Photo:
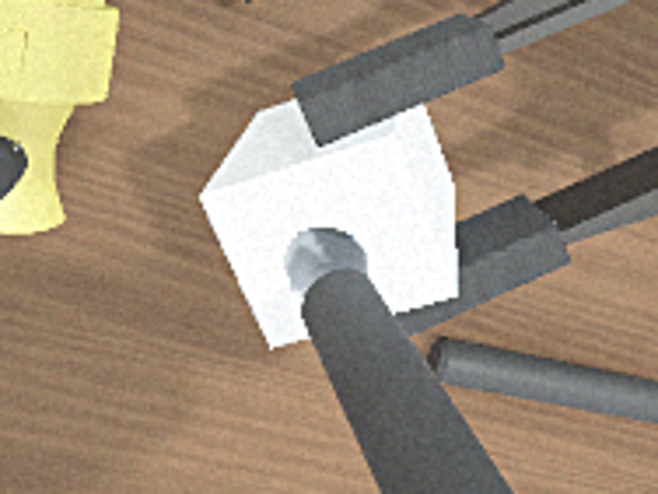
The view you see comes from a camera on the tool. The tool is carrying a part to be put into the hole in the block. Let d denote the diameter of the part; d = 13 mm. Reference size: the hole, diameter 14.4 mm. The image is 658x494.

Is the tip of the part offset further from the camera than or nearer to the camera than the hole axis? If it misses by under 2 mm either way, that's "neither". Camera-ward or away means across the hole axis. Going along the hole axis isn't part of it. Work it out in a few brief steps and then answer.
Tip at x=336, y=299, hole at x=324, y=265
Gap along the axis ≈ 4.3 mm
Pushed straight in, it lands at x=340, y=285
Its miss has a component of 15.2 px further from the camera
Scale that way ≈ 5.16 px/mm
Offset = 15.2 / 5.16 = 2.9 mm
=> further

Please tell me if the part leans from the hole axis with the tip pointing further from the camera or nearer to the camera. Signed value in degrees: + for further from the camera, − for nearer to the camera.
8
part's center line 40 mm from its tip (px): x=427, y=462
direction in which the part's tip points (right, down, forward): [-0.34, -0.27, 0.90]
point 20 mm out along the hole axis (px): x=304, y=335
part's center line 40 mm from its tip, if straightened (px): x=291, y=484
